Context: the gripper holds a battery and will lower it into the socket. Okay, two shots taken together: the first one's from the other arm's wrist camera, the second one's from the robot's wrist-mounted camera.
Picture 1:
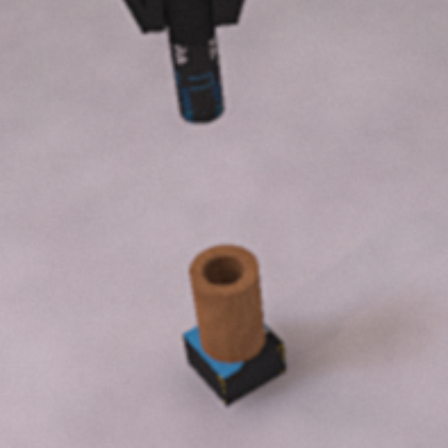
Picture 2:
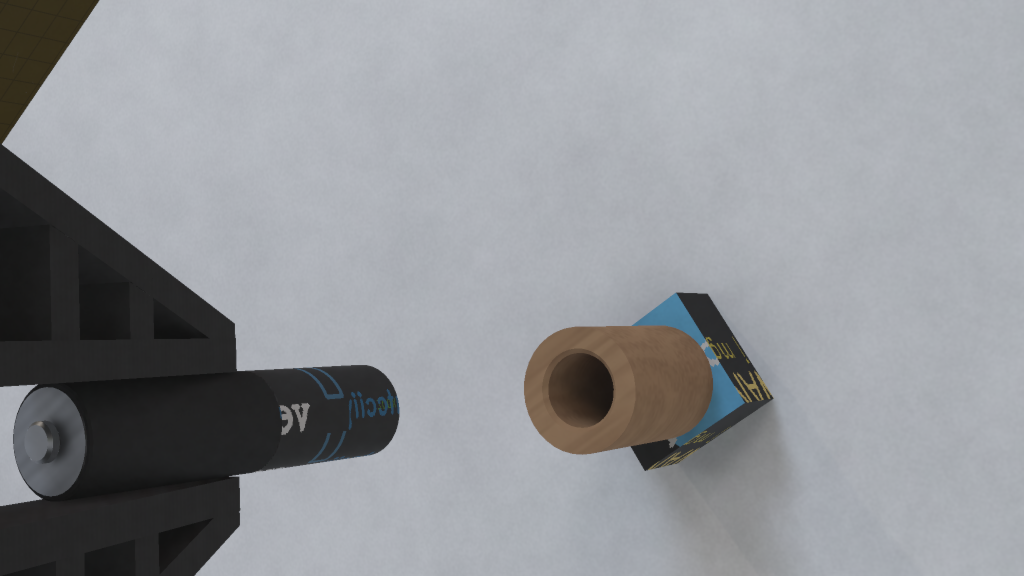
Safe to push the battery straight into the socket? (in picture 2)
Yes. It's lined up and straight, so slide it straight in.
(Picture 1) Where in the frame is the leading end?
[202, 111]
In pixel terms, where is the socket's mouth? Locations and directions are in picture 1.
[223, 269]
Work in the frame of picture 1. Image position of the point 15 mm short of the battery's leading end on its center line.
[194, 53]
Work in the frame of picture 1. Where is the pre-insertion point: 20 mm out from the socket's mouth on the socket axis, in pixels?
[216, 212]
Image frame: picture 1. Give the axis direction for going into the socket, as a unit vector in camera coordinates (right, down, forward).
[0.07, 0.57, 0.82]
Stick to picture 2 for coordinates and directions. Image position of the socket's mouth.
[578, 390]
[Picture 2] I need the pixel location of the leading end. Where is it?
[365, 410]
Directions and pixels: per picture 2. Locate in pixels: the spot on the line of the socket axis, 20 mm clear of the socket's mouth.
[506, 397]
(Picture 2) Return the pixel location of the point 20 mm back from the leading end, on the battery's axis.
[243, 422]
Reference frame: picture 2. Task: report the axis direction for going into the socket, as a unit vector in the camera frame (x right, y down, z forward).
[0.53, 0.02, 0.85]
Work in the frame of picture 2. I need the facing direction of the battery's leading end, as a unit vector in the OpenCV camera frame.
[0.53, 0.02, 0.85]
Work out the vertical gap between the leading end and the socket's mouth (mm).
50.7
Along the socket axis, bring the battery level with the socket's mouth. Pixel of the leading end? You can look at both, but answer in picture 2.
[578, 388]
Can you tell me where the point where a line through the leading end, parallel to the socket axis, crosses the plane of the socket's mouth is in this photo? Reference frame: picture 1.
[222, 269]
